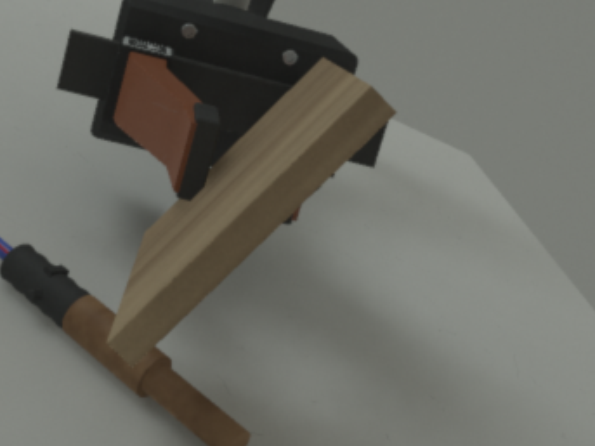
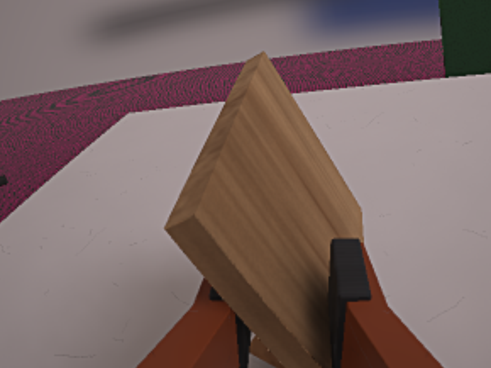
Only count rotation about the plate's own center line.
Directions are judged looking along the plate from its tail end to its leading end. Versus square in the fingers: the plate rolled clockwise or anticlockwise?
Anticlockwise
